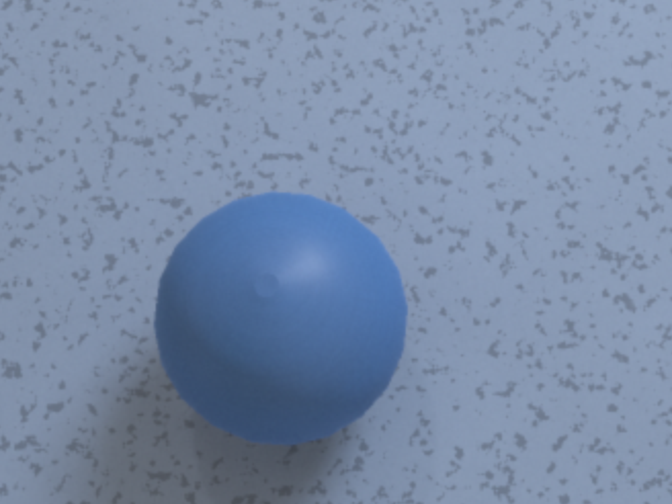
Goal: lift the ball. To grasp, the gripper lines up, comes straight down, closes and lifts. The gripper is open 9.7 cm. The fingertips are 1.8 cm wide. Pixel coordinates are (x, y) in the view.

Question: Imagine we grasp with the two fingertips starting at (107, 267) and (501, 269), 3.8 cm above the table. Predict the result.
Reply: It's held firmly, and lifts cleanly.
